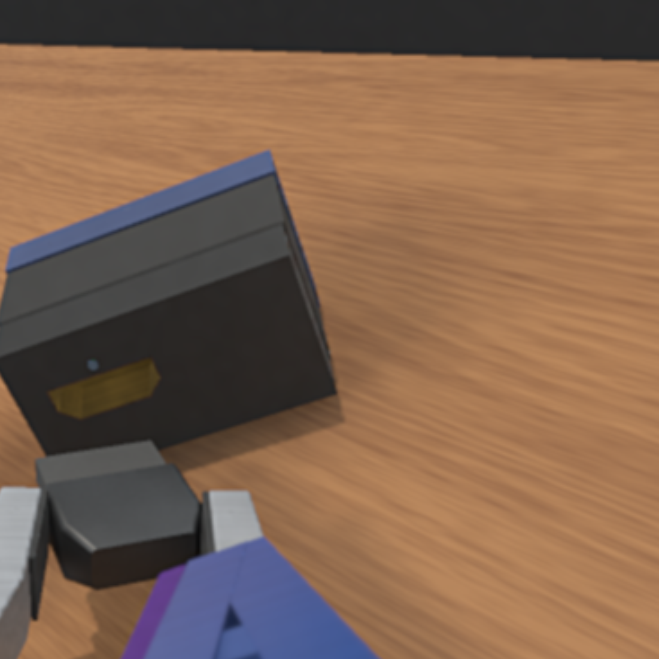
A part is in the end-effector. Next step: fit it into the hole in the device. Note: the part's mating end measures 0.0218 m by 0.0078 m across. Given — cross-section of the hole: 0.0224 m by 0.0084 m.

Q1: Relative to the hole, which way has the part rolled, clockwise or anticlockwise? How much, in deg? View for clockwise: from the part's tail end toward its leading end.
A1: Clockwise, 23 deg
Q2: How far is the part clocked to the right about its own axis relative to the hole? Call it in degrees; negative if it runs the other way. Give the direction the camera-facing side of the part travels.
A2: +23
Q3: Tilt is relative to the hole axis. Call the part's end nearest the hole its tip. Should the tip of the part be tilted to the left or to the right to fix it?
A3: The tip should be tilted to the right.
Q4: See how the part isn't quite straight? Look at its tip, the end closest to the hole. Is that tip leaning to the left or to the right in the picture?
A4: Left
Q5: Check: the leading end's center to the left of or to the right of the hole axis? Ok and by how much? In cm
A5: Left, 0.15 cm
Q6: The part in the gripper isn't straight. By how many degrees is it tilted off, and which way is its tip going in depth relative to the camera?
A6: 9°, tip away from the camera
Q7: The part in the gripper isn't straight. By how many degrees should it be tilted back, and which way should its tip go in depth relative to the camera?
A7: 9°, tip toward the camera
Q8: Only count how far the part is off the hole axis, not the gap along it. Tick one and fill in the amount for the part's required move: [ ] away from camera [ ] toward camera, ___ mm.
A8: Away from camera, 1.0 mm
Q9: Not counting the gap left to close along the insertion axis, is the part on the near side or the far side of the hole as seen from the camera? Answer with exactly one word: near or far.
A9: near
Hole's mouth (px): (106, 391)
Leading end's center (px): (93, 467)
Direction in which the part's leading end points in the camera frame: [-0.29, -0.48, 0.83]
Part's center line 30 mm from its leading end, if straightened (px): (85, 582)
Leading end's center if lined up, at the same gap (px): (101, 472)
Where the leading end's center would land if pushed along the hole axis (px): (99, 386)
